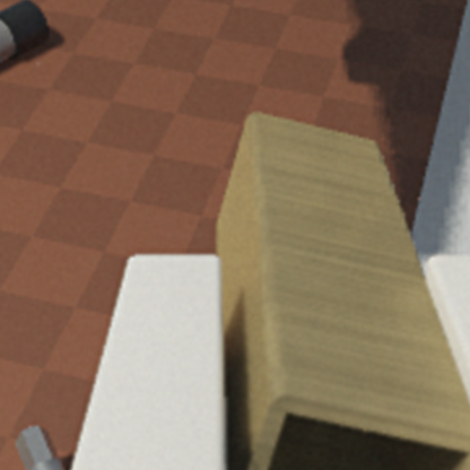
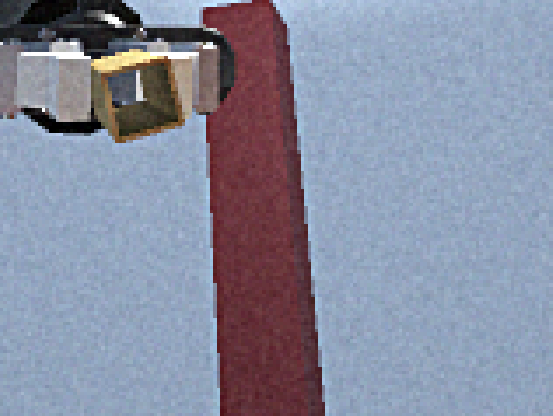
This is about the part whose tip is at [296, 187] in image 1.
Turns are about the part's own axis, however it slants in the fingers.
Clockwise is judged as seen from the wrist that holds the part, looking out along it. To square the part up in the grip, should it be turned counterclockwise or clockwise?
counterclockwise
